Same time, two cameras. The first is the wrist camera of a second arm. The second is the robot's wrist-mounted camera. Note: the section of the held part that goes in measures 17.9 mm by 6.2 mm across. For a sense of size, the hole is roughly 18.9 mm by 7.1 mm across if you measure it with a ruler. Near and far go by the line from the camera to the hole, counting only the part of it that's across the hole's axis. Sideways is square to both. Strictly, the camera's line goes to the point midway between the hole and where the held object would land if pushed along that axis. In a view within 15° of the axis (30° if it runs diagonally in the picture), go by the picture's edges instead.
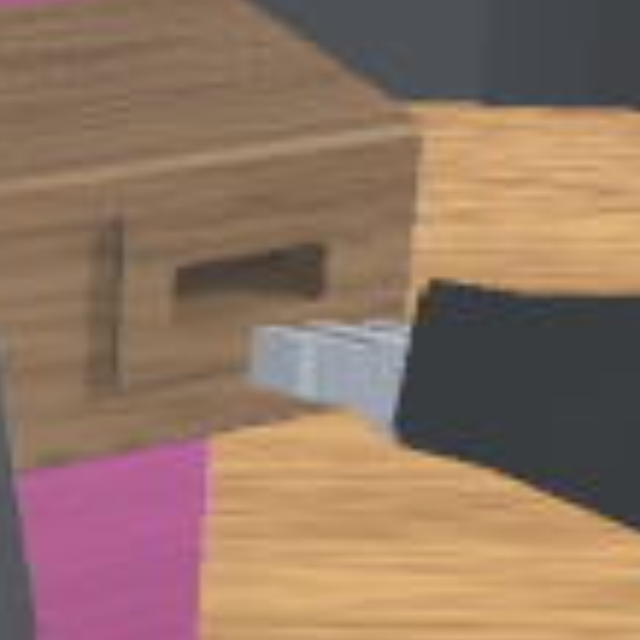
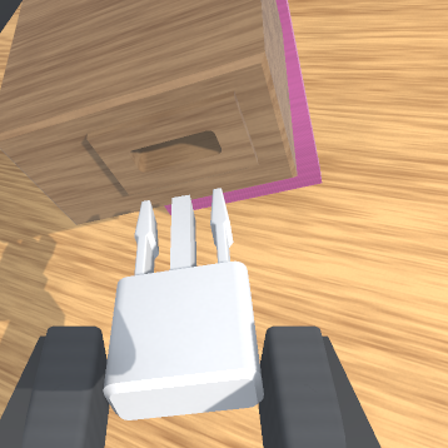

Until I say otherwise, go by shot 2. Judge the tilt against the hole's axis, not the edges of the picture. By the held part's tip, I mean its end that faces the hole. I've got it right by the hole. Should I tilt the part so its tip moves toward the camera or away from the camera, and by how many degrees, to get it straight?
Tip toward the camera, 18°
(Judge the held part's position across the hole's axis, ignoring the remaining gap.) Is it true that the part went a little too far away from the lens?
Yes
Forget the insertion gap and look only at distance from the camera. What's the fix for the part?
Move it toward the camera.
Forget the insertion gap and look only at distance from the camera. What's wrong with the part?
Too far from the camera.
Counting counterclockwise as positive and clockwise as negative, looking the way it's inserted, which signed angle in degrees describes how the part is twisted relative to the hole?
-9°
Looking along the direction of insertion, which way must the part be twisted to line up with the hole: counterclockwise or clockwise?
counterclockwise
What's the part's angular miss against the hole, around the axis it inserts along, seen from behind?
9 degrees clockwise
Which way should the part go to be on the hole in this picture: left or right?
left
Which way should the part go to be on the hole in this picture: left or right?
left
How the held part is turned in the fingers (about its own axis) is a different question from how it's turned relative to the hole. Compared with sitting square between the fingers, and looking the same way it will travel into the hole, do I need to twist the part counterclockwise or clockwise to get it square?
clockwise
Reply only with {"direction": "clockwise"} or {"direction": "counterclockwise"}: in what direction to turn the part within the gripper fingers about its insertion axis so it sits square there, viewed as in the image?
{"direction": "clockwise"}
